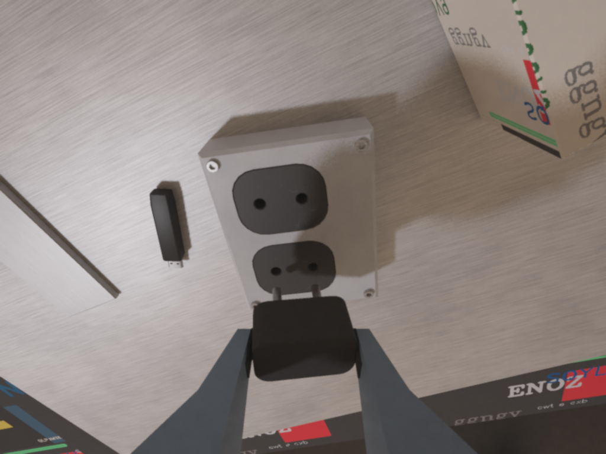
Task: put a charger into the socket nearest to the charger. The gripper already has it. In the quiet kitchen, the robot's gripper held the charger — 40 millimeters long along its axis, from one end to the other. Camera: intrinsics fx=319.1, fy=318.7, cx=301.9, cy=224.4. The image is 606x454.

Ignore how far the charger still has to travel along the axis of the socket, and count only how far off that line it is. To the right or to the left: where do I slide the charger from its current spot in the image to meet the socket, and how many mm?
To the left, 1.0 mm

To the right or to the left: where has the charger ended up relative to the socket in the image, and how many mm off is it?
To the right, 1.0 mm

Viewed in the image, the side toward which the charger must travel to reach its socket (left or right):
Left

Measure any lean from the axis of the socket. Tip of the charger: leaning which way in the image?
Left

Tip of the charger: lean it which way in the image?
Right

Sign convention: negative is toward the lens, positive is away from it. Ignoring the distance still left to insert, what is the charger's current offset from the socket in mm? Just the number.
4.7

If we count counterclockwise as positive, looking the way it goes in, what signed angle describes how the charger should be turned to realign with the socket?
8°
